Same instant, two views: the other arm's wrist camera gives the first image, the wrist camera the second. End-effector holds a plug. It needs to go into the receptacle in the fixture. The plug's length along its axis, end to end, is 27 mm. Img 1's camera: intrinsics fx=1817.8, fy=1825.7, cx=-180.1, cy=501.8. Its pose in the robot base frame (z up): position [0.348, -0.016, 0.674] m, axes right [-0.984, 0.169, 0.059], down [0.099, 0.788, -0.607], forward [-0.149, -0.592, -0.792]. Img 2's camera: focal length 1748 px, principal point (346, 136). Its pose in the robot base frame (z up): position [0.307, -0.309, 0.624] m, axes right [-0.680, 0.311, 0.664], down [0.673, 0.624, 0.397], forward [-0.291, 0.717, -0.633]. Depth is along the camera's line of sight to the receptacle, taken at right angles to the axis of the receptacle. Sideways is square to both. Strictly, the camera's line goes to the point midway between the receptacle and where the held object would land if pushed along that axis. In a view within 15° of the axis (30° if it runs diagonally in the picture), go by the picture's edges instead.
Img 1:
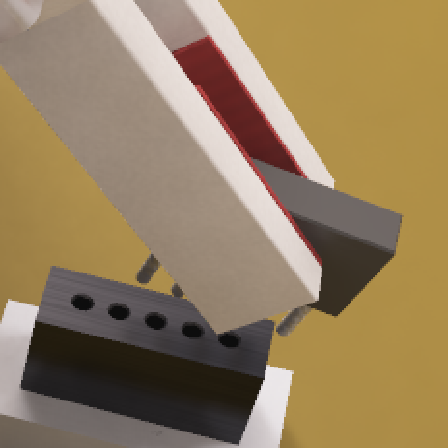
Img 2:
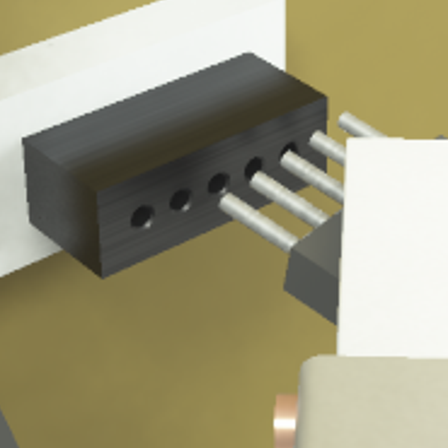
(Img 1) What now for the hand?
Tilt the plug's rear end 12° left and 11° farther from the camera, pivoting on its leading end. Shift the plug 6.6 mm left and 2.6 mm closer to the camera. Then guide it straight in.
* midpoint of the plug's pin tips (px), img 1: (213, 303)
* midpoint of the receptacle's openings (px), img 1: (155, 320)
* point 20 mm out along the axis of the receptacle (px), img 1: (188, 212)
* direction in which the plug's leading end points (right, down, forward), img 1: [-0.19, 0.38, 0.90]
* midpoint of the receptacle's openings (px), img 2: (218, 184)
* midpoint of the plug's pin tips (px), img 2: (286, 158)
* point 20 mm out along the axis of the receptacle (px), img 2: (340, 266)
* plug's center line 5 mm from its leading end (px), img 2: (321, 181)
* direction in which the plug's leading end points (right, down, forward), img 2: [-0.78, -0.49, 0.39]
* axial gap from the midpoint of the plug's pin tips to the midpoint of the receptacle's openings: 3.4 mm
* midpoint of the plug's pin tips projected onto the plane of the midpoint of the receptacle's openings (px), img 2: (266, 146)
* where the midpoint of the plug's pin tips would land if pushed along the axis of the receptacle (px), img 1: (207, 321)
